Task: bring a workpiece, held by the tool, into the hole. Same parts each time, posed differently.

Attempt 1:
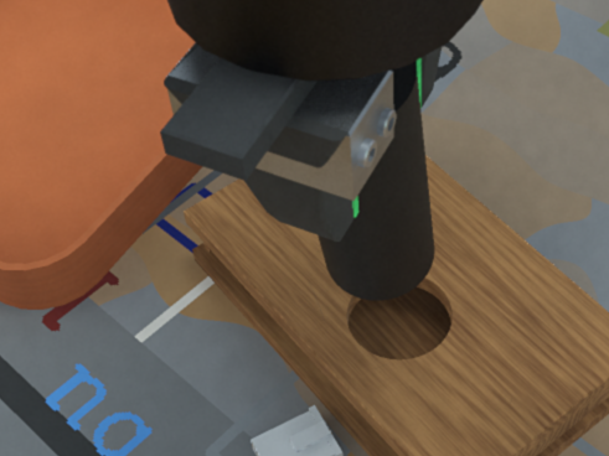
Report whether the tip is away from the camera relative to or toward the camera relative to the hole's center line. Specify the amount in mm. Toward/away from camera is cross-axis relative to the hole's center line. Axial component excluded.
toward, 1.7 mm
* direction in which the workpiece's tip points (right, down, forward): [0.09, 0.53, 0.84]

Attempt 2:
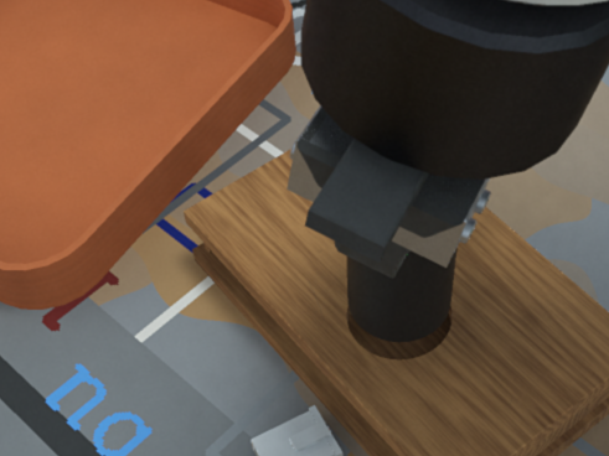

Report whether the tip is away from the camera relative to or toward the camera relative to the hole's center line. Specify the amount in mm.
0.0 mm
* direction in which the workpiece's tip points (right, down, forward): [-0.01, 0.61, 0.79]

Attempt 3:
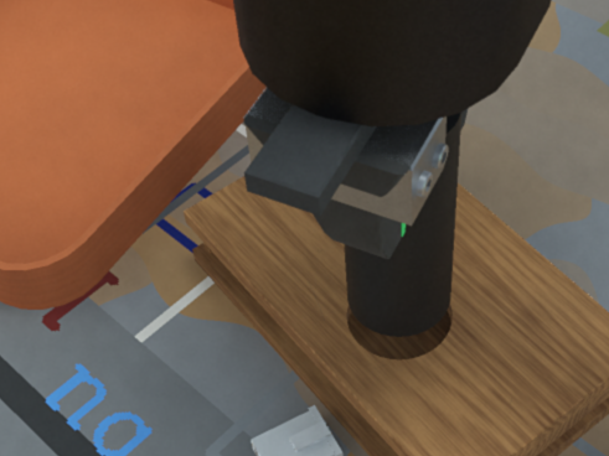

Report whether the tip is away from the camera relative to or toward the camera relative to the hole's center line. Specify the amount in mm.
away, 0.5 mm
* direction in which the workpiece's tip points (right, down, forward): [0.01, 0.65, 0.76]

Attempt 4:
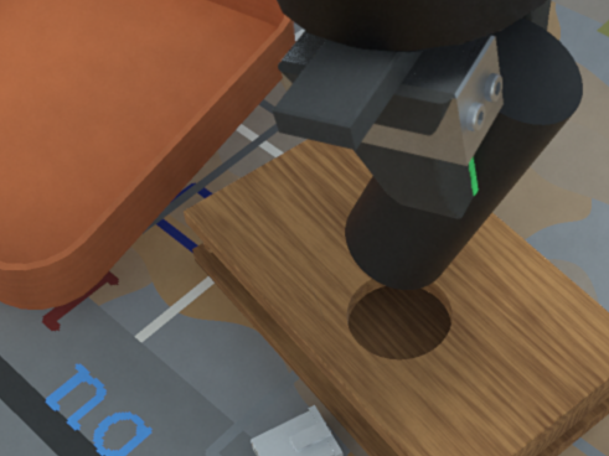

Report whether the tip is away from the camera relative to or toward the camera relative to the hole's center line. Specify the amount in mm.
away, 0.3 mm
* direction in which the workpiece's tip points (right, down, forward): [-0.34, 0.52, 0.79]

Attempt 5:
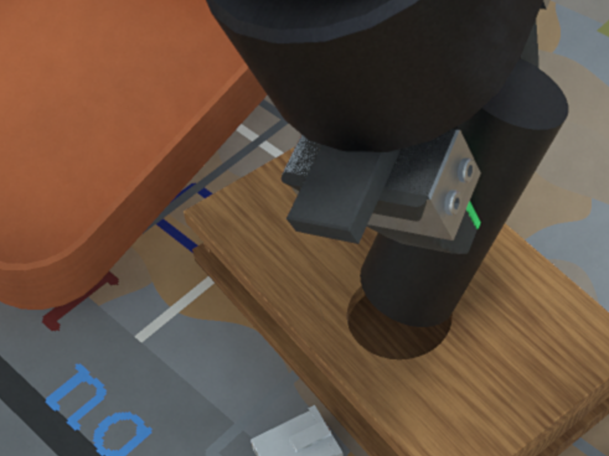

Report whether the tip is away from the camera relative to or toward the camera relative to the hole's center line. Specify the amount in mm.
away, 5.1 mm
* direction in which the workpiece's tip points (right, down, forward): [-0.33, 0.70, 0.64]

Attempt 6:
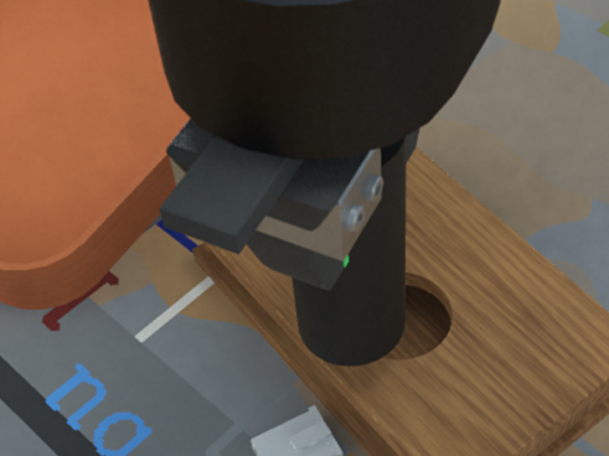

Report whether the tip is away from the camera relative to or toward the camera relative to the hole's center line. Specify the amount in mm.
toward, 10.4 mm
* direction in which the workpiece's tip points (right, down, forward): [0.01, 0.65, 0.76]

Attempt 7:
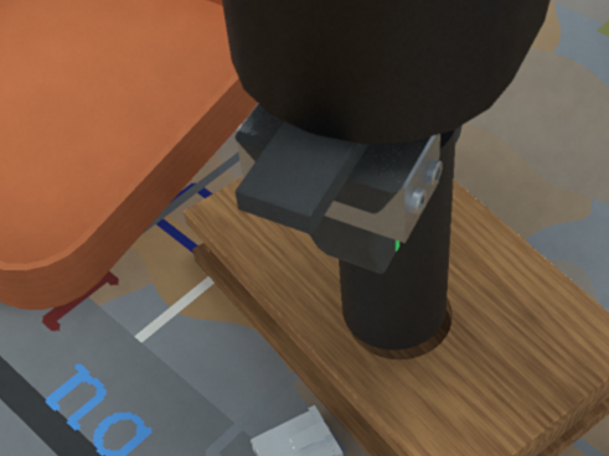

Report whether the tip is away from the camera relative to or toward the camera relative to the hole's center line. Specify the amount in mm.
toward, 3.4 mm
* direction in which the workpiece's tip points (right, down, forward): [0.01, 0.65, 0.76]

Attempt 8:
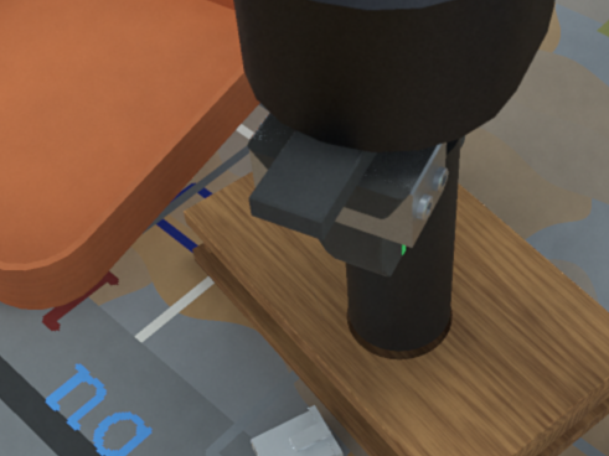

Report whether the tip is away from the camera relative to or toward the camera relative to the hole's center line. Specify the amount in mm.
0.0 mm
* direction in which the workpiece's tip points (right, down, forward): [0.01, 0.65, 0.76]
